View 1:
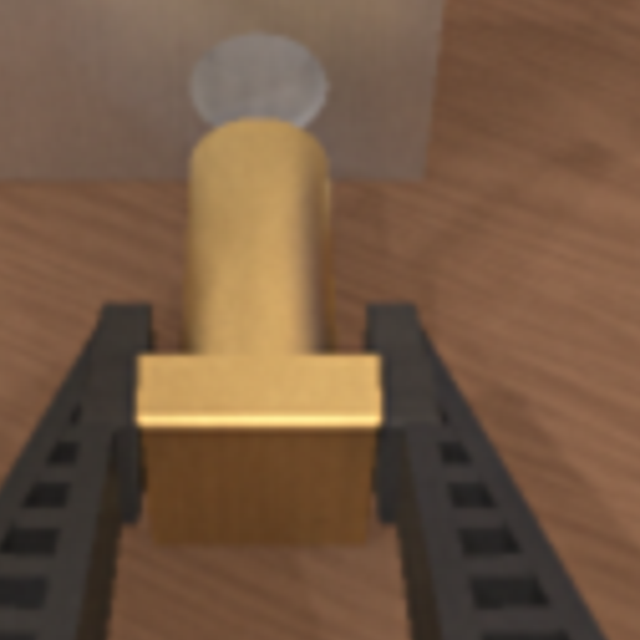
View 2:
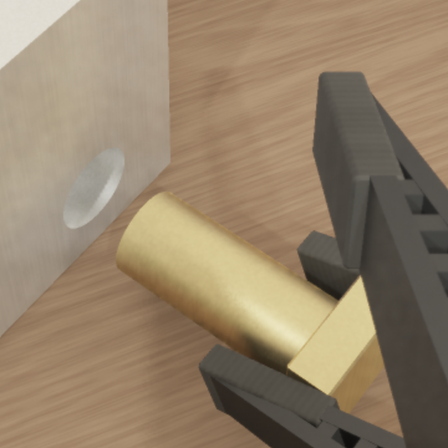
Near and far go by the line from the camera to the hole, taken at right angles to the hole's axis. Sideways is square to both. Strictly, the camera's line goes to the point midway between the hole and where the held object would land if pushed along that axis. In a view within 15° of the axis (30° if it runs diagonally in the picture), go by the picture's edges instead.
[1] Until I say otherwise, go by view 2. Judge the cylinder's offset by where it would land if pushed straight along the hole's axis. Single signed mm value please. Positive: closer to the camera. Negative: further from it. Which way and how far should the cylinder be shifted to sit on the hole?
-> 3.7

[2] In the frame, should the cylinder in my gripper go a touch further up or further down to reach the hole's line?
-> up

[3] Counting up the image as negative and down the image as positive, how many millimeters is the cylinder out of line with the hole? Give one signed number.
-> +1.7 mm

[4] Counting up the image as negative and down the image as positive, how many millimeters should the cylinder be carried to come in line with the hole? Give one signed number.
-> -1.7 mm
